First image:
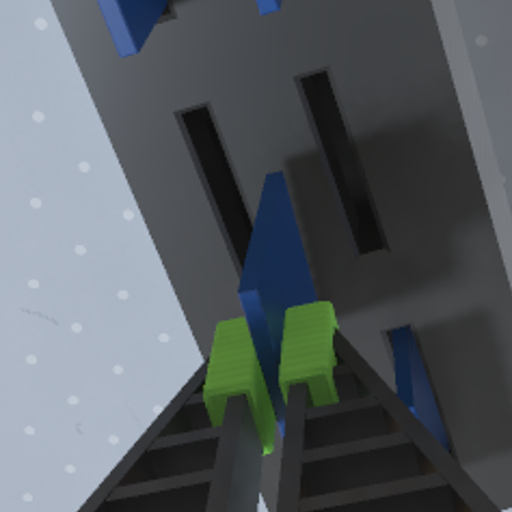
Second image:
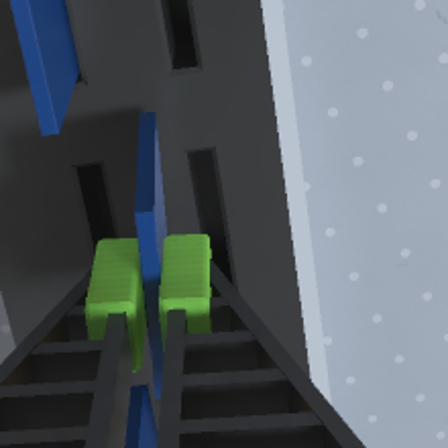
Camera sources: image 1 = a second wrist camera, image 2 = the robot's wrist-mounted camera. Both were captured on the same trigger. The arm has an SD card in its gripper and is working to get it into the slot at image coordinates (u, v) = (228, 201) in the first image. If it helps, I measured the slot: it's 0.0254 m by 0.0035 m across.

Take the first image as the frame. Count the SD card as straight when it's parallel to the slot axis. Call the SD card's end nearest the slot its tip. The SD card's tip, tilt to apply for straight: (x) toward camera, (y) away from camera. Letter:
y
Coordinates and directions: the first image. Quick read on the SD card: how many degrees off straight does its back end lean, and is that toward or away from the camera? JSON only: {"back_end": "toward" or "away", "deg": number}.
{"back_end": "away", "deg": 2}
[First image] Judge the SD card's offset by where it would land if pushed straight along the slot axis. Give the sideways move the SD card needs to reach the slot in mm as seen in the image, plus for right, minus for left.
-9.8 mm
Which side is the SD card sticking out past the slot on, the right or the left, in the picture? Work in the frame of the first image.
right
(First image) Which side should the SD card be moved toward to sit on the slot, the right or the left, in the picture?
left
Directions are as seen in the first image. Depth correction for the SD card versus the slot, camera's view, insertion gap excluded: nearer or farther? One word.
nearer
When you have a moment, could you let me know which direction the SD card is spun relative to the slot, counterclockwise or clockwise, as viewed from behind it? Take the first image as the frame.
Clockwise
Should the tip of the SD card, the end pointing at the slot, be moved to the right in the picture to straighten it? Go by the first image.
No
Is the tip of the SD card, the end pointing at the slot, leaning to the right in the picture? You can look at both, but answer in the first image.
Yes
